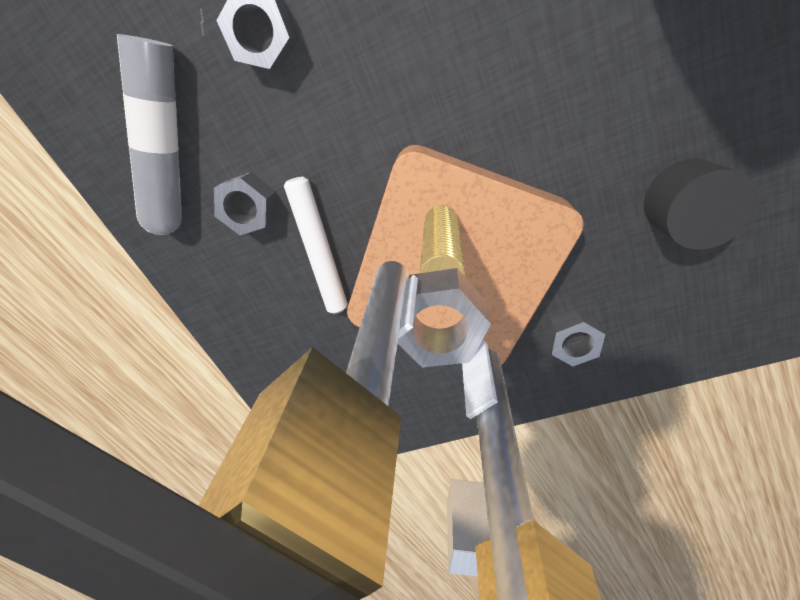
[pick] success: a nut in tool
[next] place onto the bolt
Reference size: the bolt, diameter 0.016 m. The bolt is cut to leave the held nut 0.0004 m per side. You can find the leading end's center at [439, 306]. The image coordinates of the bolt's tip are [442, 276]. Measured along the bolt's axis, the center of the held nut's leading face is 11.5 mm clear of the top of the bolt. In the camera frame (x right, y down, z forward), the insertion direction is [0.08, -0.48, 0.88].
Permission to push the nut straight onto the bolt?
Not yet. Shift the nut 1.0 mm right and 5.1 mm closer to the camera. Then slide it straight on.
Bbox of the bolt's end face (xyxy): [420, 256, 463, 295]
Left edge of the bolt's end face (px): [420, 276]
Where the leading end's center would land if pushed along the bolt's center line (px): [439, 289]
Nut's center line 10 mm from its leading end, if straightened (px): [439, 323]
